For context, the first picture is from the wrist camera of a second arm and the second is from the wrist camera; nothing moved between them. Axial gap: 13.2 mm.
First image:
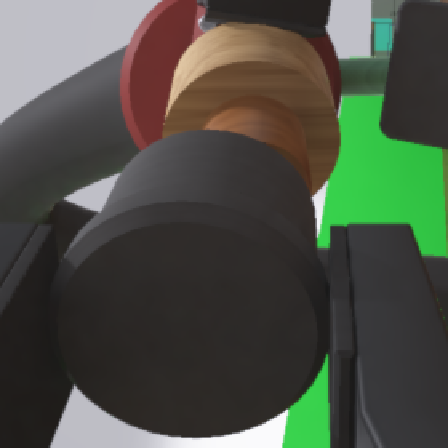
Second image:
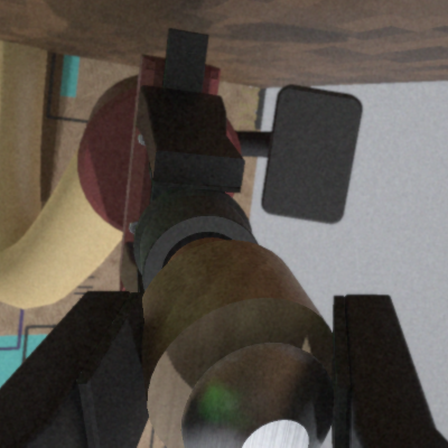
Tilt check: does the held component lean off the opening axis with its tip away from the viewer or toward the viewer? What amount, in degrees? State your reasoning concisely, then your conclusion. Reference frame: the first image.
Tip at [253, 191]
50 mm back along its center line: [250, 68]
If it were straight, that would be at [269, 79]
The difference has a component of 7.8 px toward the viewer
At about 4.38 px/mm, that's 7.8 / 4.38 = 1.8 mm
Its tail end leans asin(1.8 / 50) = 2° that way, so its tip points away from the viewer
Answer: Away, 2°
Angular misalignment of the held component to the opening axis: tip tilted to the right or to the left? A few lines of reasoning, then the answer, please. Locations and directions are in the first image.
Tip at [253, 191]
50 mm back along its center line: [250, 68]
If it were straight, that would be at [269, 79]
The difference has a component of 20.1 px to the left
At about 4.68 px/mm, that's 20.1 / 4.68 = 4.3 mm
Its tail end leans asin(4.3 / 50) = 5° that way, so its tip points to the right
Answer: Right
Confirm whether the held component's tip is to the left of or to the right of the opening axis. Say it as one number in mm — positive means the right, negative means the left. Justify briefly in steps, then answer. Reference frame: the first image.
Tip at [253, 191], opening at [212, 223]
Gap along the axis ≈ 13.2 mm
Pushed straight in, it lands at [247, 237]
Its miss has a component of 36.3 px to the right
Scale that way ≈ 7.18 px/mm
Offset = 36.3 / 7.18 = 5.1 mm
Answer: 5.1
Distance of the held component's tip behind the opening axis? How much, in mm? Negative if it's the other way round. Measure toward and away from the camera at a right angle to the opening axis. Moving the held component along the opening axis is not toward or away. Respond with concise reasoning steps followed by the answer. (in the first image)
The first image: tip at [253, 191], opening at [212, 223]
The second image: tip at [206, 275], opening at [205, 271]
Let g be the gap along the axis, d the offset away from the first image's camera, and s the offset to the right in the first image
s ≈ 5.1 mm
In the first image it looks 6.0 mm out along the axis: 0.52 g - 0.85 d + 0.04 s = 6.0
In the second image it looks 0.0 mm across the axis (right is positive): -0.97 d + 0.24 s = 0.0
Solving: g = 13.2 mm, d = 1.3 mm
Answer: 1.3
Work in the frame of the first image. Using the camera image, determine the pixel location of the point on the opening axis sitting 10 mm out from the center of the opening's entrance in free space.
[220, 189]
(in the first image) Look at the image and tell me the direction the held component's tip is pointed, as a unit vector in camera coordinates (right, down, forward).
[0.08, 0.38, -0.92]
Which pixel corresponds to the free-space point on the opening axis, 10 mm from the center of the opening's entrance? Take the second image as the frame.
[211, 289]
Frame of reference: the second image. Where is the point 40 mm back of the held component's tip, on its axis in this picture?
[254, 397]
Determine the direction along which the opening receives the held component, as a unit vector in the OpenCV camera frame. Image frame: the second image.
[-0.31, -0.24, 0.92]
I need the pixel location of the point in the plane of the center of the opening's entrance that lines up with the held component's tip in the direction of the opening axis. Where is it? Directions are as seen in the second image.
[198, 253]
